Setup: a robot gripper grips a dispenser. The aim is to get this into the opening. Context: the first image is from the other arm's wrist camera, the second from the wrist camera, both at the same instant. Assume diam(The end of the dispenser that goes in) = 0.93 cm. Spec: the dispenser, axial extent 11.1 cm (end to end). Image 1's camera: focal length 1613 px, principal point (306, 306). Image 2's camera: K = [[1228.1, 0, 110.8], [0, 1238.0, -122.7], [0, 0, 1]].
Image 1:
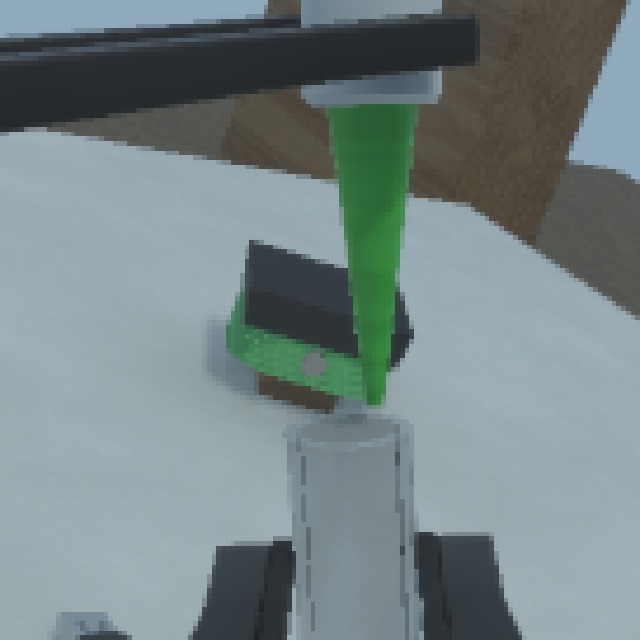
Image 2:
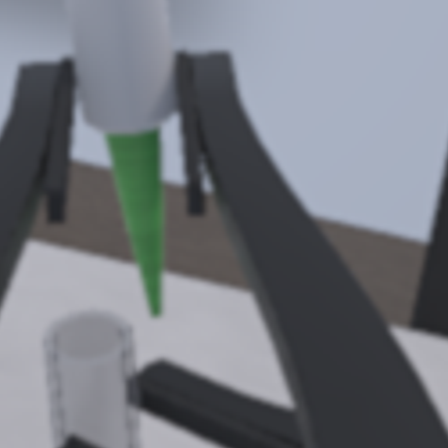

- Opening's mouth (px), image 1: (348, 429)
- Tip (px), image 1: (374, 406)
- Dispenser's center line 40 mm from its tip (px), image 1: (371, 20)
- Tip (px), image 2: (156, 314)
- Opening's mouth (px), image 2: (88, 336)
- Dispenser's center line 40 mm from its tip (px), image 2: (124, 62)
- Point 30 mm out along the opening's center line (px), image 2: (73, 162)
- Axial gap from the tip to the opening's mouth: 5.9 mm
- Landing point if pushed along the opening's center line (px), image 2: (158, 348)
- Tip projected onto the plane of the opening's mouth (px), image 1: (377, 459)
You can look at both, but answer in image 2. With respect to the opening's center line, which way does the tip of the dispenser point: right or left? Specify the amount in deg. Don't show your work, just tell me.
Right, 3°
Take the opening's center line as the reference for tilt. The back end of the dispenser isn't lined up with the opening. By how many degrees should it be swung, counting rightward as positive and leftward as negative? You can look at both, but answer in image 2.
+3°
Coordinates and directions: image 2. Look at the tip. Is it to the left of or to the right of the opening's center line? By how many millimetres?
Right, 10.8 mm
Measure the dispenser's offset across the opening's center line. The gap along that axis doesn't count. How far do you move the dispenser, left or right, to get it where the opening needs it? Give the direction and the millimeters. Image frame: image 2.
10.8 mm left
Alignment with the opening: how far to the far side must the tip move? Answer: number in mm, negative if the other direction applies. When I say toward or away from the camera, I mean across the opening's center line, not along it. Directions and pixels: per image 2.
4.5
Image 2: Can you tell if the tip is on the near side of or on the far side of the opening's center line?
Near side
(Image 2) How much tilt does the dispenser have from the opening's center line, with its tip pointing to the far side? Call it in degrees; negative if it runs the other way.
-6
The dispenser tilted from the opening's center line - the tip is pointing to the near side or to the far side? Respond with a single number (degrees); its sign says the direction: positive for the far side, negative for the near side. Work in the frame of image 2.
-6
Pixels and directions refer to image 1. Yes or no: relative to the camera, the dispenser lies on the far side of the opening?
No
